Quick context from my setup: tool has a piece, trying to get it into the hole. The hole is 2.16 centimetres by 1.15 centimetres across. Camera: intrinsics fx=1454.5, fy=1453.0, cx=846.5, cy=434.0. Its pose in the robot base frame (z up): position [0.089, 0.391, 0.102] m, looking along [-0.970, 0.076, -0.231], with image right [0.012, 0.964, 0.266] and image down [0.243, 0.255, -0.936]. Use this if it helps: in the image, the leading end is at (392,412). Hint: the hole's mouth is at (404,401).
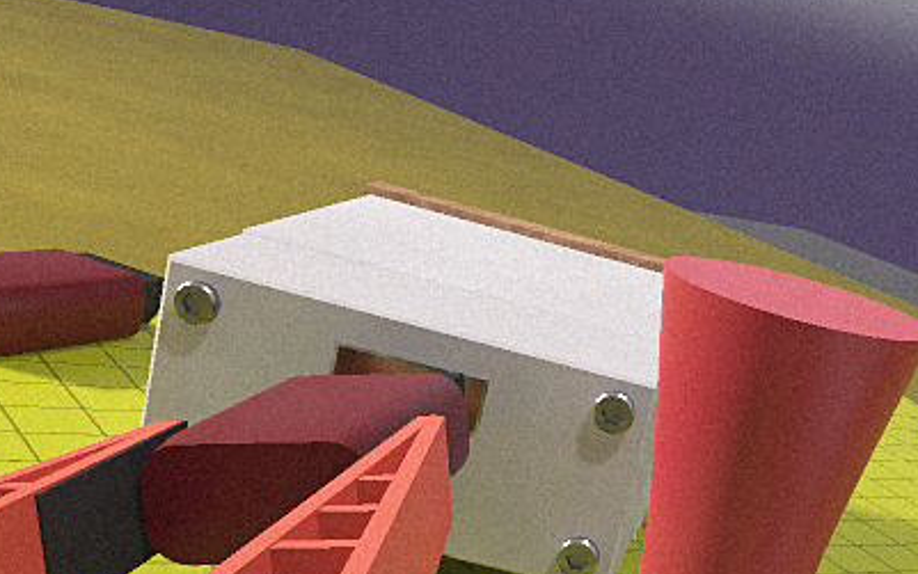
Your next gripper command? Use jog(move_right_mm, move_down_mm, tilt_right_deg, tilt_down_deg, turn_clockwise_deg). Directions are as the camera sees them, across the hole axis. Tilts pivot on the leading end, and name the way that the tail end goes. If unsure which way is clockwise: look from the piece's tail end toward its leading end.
jog(-0.2, 0.0, 0, 2, 16)
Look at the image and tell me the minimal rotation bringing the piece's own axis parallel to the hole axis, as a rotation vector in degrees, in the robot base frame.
[0, 2, 0]
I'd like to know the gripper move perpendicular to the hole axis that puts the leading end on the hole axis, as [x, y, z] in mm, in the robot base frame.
[0.0, -0.2, 0.0]
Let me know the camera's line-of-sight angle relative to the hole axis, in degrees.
21
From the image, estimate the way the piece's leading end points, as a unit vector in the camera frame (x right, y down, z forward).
[-0.02, -0.21, 0.98]
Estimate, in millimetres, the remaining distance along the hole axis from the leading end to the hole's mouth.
7 mm
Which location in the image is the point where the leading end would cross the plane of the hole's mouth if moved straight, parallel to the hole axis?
(405,402)
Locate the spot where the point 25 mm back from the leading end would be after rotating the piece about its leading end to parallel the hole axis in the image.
(334,457)
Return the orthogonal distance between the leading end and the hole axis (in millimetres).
0
